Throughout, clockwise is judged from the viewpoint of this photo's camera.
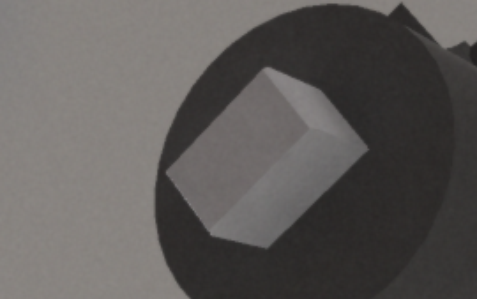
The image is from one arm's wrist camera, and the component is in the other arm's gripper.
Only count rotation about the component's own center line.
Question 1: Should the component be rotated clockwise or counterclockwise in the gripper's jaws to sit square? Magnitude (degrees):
clockwise, 7 deg
